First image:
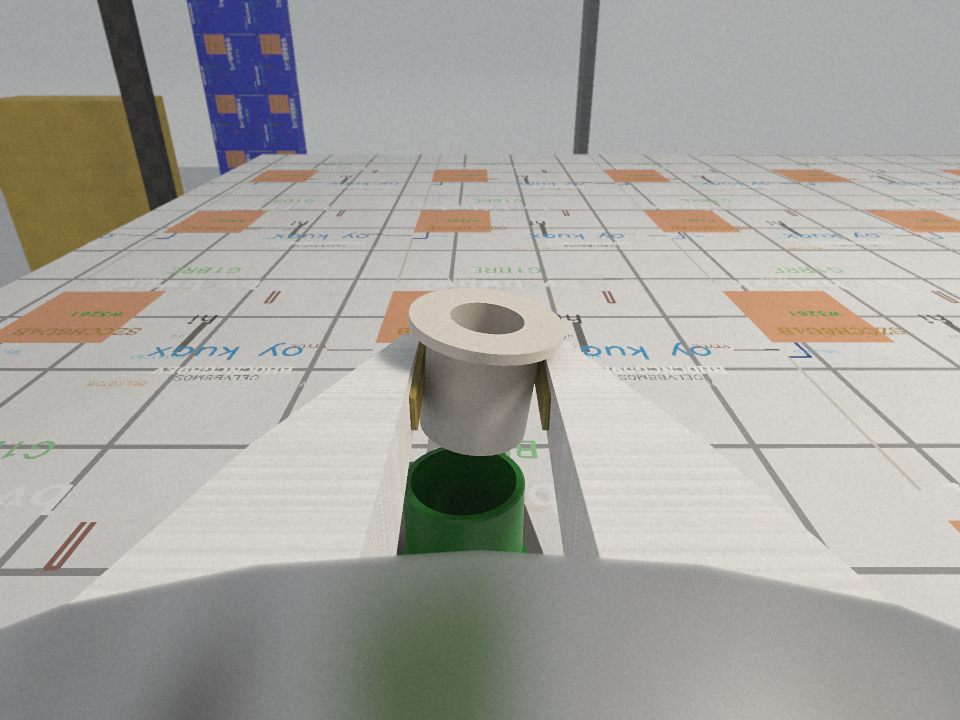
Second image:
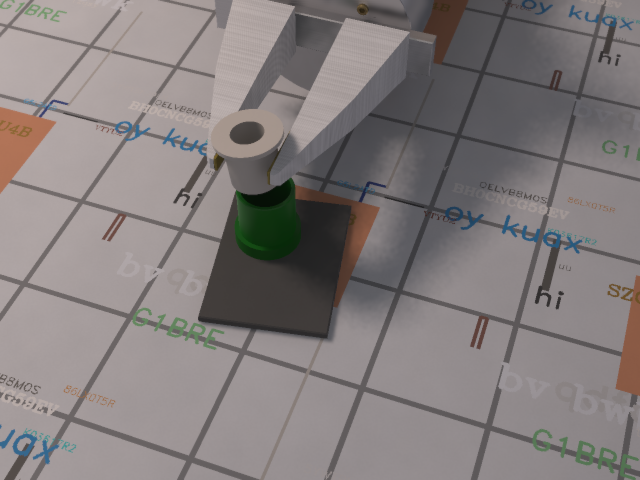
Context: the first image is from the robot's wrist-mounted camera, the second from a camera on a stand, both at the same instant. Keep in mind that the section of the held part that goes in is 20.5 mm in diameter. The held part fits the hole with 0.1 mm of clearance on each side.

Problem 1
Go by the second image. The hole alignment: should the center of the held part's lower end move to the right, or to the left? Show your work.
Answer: Lower end at (256, 176), hole at (265, 188)
Gap along the axis ≈ 10.2 mm
Pushed straight in, it lands at (257, 193)
Its miss has a component of 8.3 px to the left
Scale that way ≈ 2.49 px/mm
Offset = 8.3 / 2.49 = 3.3 mm
=> Right
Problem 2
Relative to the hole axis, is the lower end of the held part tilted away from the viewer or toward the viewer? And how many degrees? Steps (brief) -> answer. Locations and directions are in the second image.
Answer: If it were straight, the held part would be seen about 44° from end-on
It's seen about 48° from end-on
Its back end leans 48 - 44 = 4° away from the viewer, so its lower end points toward the viewer
=> Toward, 4°
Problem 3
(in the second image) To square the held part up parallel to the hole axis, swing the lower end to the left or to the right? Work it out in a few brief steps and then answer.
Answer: Lower end at (256, 176)
20 mm back along its center line: (248, 137)
If it were straight, that would be at (254, 139)
The difference has a component of 5.8 px to the left
At about 2.66 px/mm, that's 5.8 / 2.66 = 2.2 mm
Its back end leans asin(2.2 / 20) = 6° that way, so its lower end points to the right
=> Left
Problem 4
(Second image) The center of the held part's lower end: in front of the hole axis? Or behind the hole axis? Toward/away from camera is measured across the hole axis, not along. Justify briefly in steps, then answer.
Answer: The second image: lower end at (256, 176), hole at (265, 188)
The first image: lower end at (472, 423), hole at (463, 478)
Let g be the gap along the axis, d the offset away from the second image's camera, and s the offset to the right in the second image
s ≈ -3.3 mm
In the second image it looks 4.8 mm out along the axis: 0.69 g + 0.73 d = 4.8
In the first image it looks 10.5 mm out along the axis: 0.78 g - 0.58 d - 0.24 s = 10.5
Solving: g = 10.2 mm, d = -3.0 mm
=> In front
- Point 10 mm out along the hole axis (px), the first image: (463, 436)
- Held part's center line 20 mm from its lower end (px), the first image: (485, 330)
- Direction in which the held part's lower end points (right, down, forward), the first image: [-0.12, 0.88, 0.46]
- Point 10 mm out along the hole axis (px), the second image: (264, 170)
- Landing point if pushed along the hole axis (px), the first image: (473, 465)
